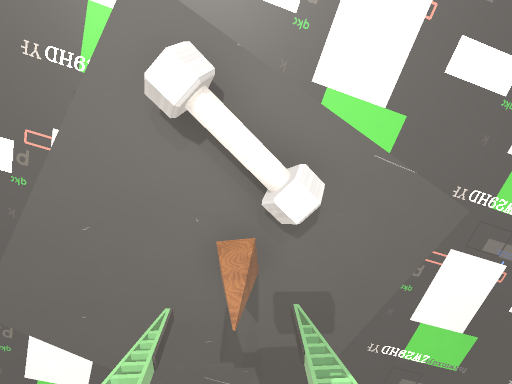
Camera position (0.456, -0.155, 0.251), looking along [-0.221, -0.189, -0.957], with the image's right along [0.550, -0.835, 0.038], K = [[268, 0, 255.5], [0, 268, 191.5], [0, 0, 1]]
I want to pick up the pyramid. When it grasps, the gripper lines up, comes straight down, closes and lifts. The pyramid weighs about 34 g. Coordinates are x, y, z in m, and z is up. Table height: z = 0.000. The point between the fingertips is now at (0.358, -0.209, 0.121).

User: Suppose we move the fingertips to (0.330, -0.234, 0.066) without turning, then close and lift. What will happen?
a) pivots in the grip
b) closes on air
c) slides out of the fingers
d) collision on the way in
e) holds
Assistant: e

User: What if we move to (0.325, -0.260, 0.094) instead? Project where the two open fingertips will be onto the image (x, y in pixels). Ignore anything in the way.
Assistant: (223, 348) and (314, 345)
